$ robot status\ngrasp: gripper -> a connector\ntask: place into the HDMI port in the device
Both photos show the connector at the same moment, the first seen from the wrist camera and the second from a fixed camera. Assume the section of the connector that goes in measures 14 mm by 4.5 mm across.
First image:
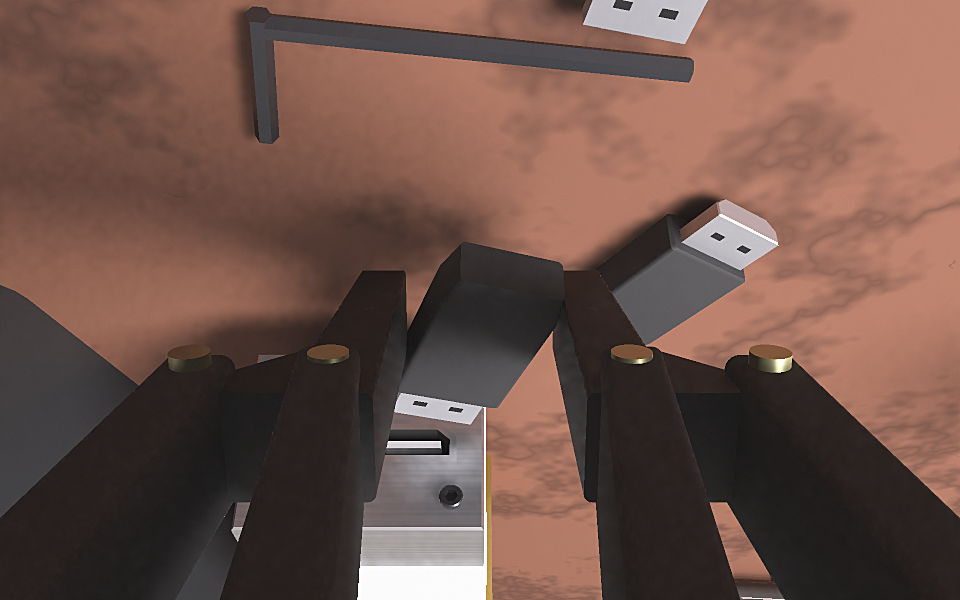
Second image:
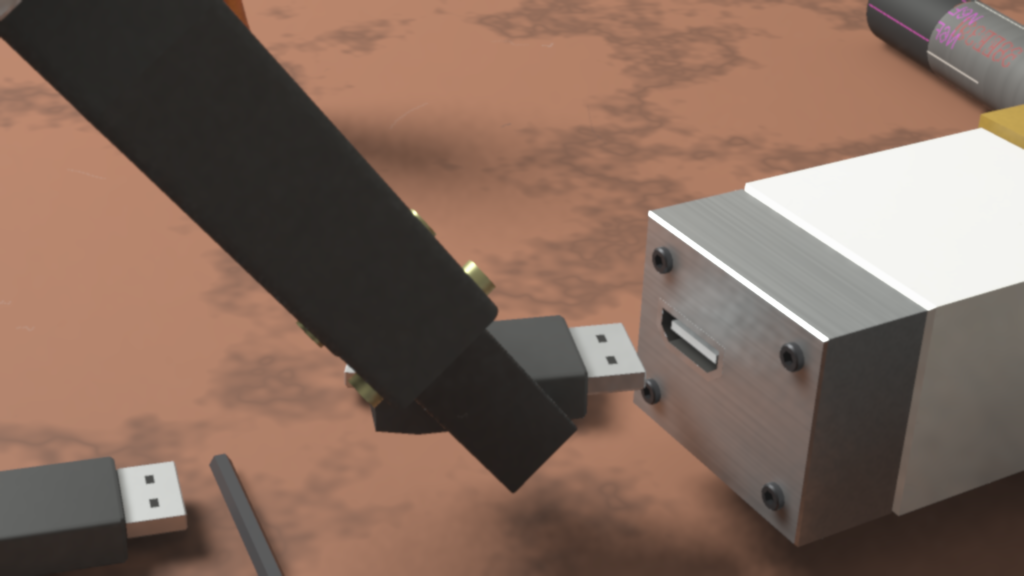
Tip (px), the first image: (431,407)
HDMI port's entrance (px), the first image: (408,442)
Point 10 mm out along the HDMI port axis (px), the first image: (404,415)
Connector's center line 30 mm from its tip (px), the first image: (489,309)
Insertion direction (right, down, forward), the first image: [0.00, 0.57, 0.82]
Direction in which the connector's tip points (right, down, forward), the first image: [-0.33, 0.56, 0.76]
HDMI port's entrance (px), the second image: (689,343)
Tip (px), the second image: (633,359)
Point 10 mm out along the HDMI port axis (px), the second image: (632,359)
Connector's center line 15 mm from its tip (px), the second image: (535,368)
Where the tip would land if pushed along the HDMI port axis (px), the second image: (671,348)
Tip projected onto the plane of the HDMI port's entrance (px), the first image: (432,425)

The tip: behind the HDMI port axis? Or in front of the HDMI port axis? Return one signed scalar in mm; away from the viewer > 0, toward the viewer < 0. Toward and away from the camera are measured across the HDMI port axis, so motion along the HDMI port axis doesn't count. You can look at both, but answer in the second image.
5.2

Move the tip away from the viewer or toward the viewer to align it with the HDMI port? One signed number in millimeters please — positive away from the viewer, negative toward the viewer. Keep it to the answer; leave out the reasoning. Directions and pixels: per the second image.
-5.2

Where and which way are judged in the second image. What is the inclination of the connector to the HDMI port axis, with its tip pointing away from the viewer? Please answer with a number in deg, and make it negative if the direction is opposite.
-16

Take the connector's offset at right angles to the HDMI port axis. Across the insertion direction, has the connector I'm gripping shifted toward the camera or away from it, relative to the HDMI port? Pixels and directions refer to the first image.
It has shifted away from the camera.

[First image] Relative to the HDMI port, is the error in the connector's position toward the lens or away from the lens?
Away from the lens
